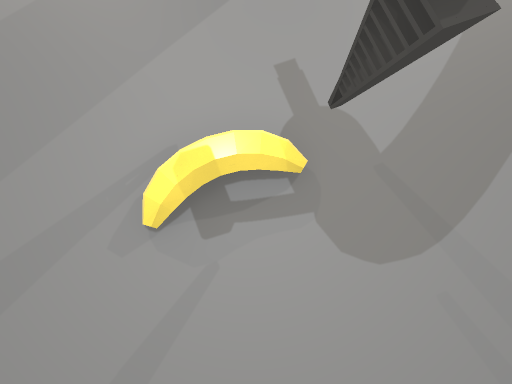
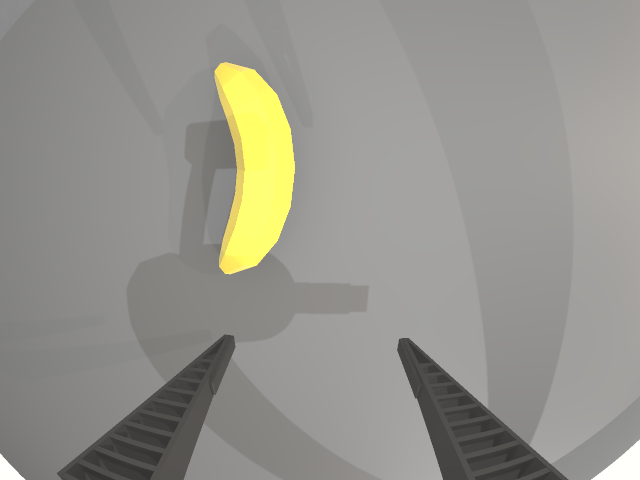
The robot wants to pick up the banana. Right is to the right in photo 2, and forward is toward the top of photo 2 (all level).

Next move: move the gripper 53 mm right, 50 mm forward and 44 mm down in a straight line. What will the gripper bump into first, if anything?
Nothing
